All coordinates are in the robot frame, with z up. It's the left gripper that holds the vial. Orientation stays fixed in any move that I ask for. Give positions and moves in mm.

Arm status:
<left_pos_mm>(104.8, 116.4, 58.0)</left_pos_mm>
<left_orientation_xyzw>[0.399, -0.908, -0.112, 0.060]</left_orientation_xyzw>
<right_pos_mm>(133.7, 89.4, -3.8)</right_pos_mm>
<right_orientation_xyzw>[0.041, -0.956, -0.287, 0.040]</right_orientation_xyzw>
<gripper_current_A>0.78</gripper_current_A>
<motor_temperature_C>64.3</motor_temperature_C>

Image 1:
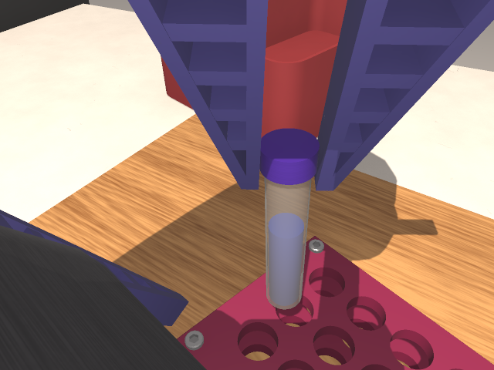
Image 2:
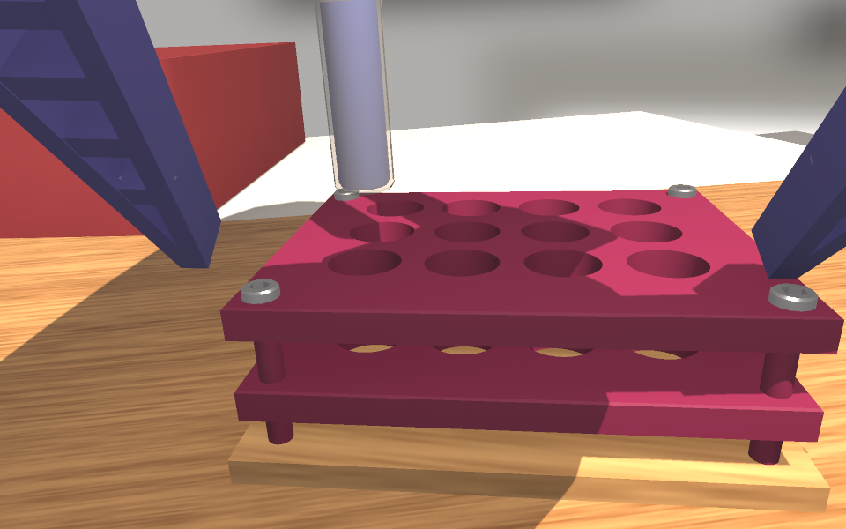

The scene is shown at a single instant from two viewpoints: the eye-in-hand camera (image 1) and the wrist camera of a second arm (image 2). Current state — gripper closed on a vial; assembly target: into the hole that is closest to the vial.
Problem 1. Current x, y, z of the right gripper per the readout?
(133.7, 89.4, -3.8)

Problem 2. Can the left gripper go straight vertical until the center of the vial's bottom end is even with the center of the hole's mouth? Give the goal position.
(104.8, 116.4, 46.3)

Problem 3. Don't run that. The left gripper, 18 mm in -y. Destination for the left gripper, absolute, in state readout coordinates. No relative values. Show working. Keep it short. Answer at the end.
Now at (104.8, 116.4, 58.0)
Move by (0.0, -18.0, 0.0)
x: 104.8 + 0.0 = 104.8
y: 116.4 - 18.0 = 98.4
z: 58.0 + 0.0 = 58.0
So: (104.8, 98.4, 58.0)
